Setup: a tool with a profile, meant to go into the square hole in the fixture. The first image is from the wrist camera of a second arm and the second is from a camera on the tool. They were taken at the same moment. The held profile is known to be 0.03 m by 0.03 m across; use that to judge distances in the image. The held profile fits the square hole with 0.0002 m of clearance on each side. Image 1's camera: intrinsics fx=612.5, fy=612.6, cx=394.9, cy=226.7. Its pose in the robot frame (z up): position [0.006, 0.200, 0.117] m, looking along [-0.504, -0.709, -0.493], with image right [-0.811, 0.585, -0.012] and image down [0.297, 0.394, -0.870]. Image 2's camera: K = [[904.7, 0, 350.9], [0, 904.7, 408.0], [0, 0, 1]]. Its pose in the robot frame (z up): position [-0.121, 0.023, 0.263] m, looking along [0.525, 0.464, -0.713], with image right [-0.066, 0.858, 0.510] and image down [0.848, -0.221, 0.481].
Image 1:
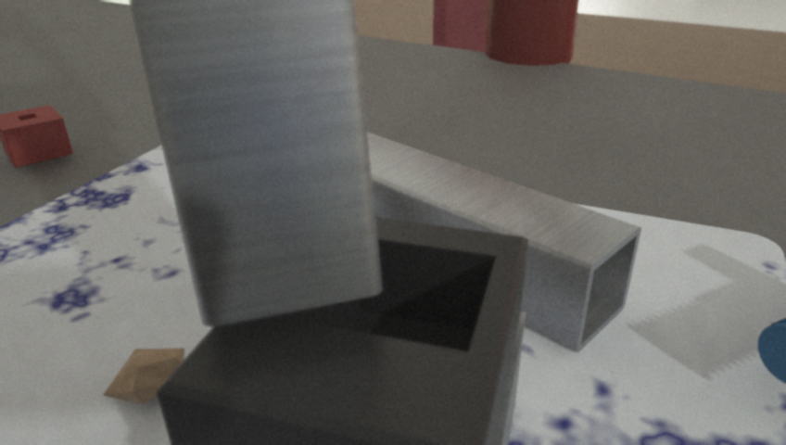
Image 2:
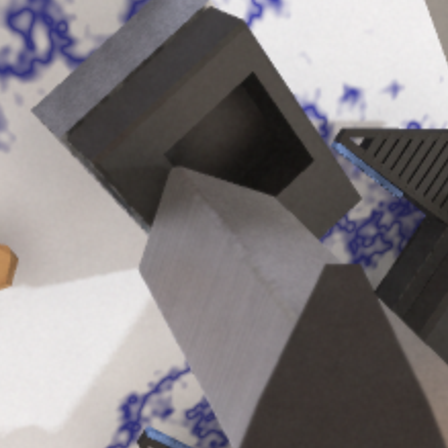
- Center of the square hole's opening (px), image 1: [404, 285]
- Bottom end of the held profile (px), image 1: [287, 272]
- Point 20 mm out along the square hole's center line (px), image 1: [403, 191]
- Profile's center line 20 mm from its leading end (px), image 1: [270, 168]
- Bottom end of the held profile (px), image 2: [208, 236]
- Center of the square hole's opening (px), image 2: [242, 157]
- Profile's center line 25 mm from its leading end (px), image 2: [236, 271]
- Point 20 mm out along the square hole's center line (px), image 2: [277, 181]
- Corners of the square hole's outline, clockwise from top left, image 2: [163, 154], [253, 71], [314, 160], [233, 237]
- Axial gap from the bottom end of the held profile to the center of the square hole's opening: 4.1 mm
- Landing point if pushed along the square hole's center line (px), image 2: [202, 230]
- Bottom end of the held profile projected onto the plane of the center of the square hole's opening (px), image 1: [289, 291]
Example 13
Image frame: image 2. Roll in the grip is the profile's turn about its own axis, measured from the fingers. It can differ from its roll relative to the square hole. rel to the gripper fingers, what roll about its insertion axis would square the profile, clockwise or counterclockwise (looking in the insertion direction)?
counterclockwise
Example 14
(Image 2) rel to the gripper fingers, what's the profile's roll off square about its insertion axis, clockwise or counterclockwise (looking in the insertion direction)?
clockwise
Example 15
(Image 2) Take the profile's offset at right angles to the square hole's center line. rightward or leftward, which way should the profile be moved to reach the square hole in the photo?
rightward
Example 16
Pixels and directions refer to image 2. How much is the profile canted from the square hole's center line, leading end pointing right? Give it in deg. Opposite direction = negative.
8.2
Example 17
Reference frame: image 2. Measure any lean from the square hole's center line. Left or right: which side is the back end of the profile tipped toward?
Left
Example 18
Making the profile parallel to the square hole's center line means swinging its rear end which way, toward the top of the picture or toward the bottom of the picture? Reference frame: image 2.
Down
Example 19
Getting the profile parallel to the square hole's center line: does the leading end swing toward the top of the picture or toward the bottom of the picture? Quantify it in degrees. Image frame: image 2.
1.9° up
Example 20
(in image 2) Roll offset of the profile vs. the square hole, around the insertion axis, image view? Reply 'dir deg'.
ccw 31.5
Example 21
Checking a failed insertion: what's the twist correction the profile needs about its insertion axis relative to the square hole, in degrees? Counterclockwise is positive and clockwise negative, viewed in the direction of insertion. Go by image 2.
-31.5°
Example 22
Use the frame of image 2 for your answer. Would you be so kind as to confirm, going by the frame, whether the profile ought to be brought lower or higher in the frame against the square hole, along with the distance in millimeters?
Higher, 17.4 mm
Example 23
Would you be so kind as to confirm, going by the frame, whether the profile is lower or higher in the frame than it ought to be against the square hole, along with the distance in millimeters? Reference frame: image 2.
Lower, 17.4 mm
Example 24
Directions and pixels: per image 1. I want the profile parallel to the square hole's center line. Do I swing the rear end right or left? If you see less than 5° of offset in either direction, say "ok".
ok
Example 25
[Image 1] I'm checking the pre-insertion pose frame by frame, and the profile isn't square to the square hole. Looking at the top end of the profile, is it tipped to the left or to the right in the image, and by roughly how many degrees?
To the left, about 3.0°
